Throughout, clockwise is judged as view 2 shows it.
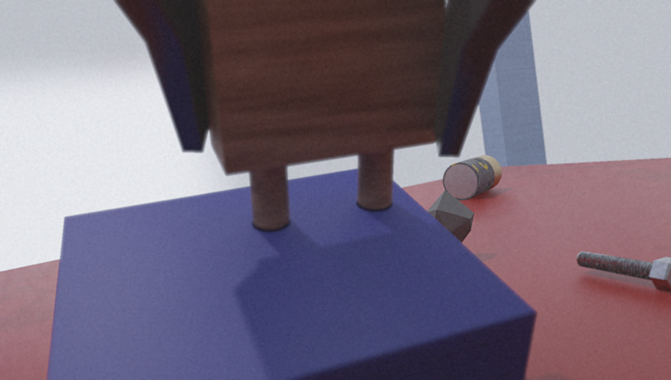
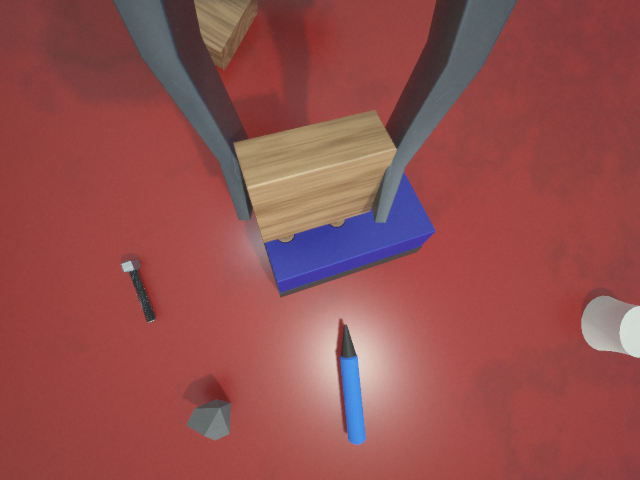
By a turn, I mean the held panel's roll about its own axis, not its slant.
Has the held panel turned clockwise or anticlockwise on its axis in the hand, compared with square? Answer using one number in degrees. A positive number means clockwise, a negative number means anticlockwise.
-20

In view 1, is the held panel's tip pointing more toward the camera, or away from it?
Away

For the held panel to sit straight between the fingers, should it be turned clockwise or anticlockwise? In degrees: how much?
Clockwise, 20 degrees
